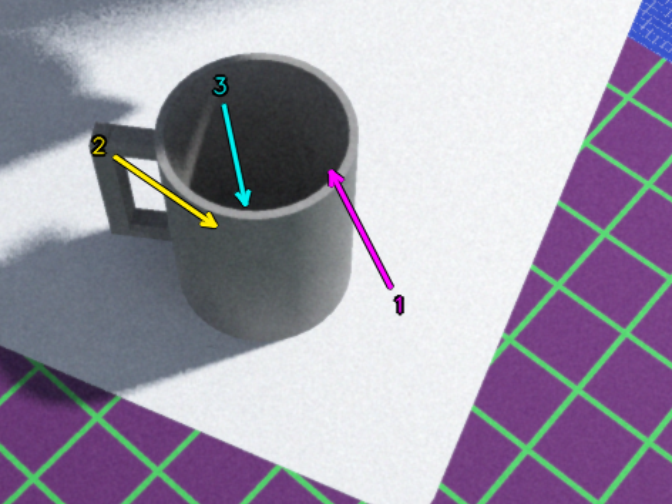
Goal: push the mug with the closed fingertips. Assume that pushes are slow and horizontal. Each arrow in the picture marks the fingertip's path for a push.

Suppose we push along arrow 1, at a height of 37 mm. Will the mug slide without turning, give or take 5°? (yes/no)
no
